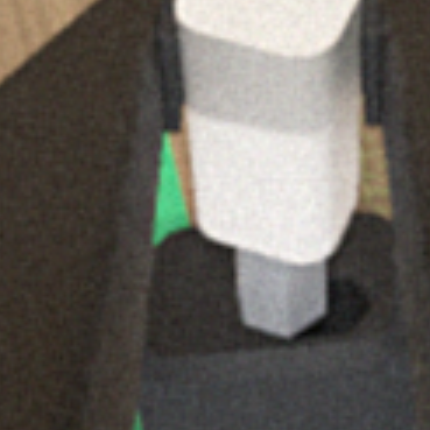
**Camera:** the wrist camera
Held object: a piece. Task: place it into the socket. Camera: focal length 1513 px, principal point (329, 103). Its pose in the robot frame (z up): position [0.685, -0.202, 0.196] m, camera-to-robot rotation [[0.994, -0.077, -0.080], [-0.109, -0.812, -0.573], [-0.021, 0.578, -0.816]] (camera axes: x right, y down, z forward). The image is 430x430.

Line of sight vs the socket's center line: 52°

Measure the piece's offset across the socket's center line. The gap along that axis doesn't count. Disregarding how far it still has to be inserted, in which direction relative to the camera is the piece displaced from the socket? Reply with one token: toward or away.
toward

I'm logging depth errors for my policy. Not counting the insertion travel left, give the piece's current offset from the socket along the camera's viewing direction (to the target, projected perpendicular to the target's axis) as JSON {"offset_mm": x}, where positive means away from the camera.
{"offset_mm": -3}

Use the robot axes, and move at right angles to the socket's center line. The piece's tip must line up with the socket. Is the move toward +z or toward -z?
-z

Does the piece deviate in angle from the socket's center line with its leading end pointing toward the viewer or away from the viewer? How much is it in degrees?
18° away

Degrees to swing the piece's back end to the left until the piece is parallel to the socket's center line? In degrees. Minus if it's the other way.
4

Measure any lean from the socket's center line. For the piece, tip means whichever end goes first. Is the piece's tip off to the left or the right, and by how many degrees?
The left, 4°
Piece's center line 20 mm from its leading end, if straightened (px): (258, 153)

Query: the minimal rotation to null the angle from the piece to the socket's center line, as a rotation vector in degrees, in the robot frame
[-18, 1, 7]
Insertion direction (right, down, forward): [0.11, 0.86, 0.50]

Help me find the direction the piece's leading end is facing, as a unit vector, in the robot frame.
[-0.11, -0.97, -0.22]

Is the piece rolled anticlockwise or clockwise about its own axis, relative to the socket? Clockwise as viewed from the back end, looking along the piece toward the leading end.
Clockwise
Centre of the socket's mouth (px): (321, 303)
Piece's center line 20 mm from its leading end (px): (277, 191)
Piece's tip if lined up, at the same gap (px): (318, 277)
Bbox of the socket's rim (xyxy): [272, 274, 371, 334]

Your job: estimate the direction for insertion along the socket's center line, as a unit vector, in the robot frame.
[0.00, -1.00, 0.08]
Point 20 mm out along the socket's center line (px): (302, 161)
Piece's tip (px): (281, 299)
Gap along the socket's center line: 4 mm
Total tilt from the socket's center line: 19°
